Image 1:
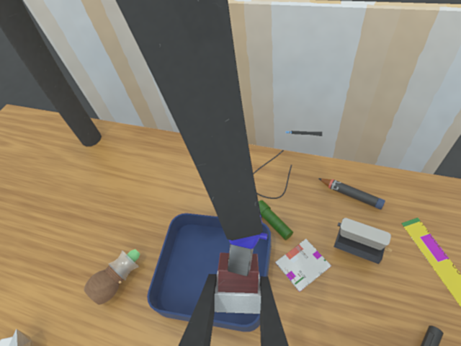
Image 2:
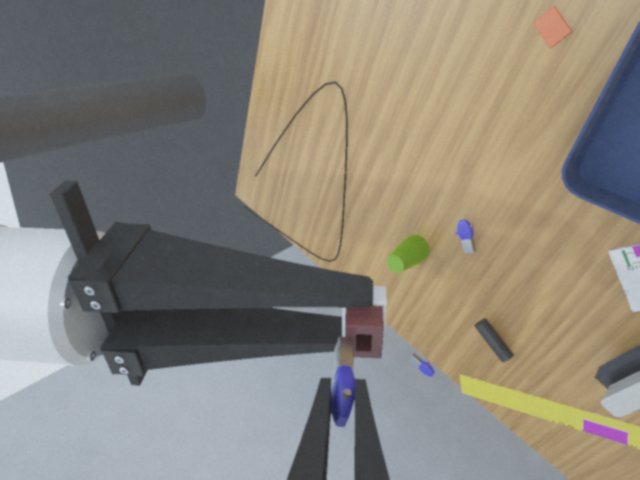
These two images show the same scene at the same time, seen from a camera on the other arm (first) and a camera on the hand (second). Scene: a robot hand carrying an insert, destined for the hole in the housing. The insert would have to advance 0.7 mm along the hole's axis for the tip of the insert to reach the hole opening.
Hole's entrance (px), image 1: (238, 261)
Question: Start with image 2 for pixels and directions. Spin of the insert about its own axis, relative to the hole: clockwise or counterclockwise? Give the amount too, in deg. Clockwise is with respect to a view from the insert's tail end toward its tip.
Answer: Clockwise, 12°
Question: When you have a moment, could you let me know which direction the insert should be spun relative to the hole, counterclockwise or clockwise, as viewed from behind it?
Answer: Counterclockwise
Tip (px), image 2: (344, 343)
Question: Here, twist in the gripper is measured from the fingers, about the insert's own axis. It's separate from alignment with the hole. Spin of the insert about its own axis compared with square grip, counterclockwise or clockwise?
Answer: Clockwise
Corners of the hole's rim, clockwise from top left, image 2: (355, 333), (372, 334), (371, 351), (355, 351)
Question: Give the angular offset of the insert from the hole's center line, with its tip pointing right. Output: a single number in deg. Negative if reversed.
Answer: 0
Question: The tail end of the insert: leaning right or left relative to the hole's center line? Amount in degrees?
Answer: 0°
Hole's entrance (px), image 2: (363, 343)
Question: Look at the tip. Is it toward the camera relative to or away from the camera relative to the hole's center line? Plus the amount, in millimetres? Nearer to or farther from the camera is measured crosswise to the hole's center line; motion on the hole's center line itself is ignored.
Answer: 0 mm
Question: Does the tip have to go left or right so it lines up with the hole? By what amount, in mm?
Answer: Right, 8 mm
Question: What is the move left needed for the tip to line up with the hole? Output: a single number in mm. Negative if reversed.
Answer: -8
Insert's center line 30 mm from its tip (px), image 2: (342, 410)
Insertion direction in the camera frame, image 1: [-0.01, 0.95, 0.31]
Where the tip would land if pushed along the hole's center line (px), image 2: (344, 342)
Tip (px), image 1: (238, 270)
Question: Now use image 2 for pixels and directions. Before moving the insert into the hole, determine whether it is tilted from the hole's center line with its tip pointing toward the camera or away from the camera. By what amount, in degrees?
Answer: Toward, 5°
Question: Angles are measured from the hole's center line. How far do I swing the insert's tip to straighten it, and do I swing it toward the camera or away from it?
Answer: 5°, away from the camera
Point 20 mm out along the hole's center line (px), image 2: (363, 382)
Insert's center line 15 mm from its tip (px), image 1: (242, 243)
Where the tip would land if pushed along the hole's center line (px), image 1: (238, 271)
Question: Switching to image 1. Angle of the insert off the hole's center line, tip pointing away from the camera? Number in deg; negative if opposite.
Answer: 0
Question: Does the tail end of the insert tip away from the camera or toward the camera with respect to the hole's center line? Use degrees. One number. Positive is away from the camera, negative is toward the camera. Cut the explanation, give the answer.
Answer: 0
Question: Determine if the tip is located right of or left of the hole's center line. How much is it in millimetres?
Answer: 0 mm
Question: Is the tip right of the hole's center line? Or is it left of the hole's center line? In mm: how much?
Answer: 0 mm
